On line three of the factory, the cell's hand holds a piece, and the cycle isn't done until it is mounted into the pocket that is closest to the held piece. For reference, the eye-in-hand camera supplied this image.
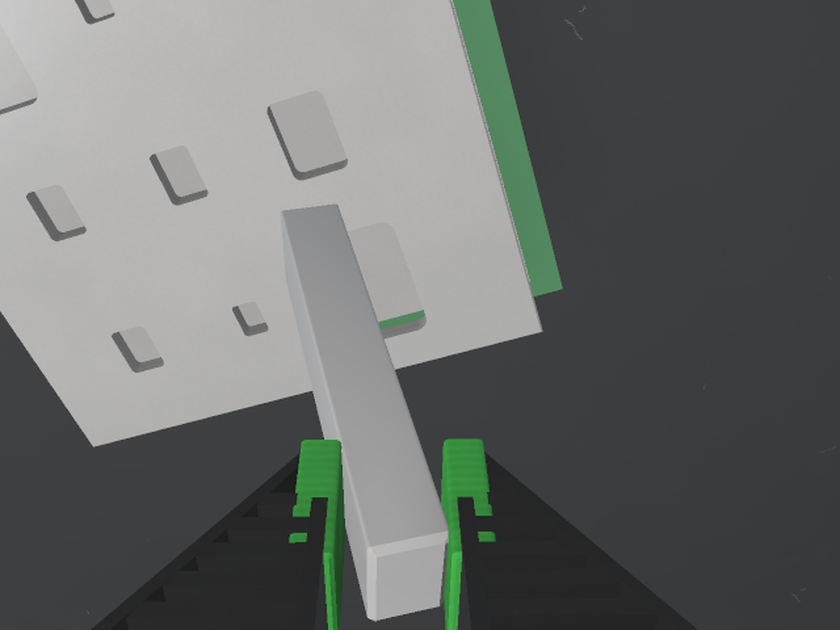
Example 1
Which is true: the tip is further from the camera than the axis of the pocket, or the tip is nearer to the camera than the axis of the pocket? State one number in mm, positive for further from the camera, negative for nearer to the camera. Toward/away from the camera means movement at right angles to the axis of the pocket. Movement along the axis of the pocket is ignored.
2
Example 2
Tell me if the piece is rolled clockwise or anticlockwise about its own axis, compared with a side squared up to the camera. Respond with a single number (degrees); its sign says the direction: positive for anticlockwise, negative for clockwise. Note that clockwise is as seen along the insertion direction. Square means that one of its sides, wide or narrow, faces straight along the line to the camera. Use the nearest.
-10
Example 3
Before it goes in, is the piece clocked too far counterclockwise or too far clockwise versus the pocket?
clockwise
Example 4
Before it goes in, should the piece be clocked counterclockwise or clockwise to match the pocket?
counterclockwise
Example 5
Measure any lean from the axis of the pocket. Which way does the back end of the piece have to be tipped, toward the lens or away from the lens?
Toward the lens
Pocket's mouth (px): [308, 136]
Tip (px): [310, 241]
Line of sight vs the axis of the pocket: 23°
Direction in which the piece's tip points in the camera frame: [-0.25, -0.64, 0.73]
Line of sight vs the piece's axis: 38°
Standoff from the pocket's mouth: 42 mm
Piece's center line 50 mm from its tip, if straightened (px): [281, 422]
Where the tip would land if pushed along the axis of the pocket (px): [325, 148]
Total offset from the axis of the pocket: 5 mm
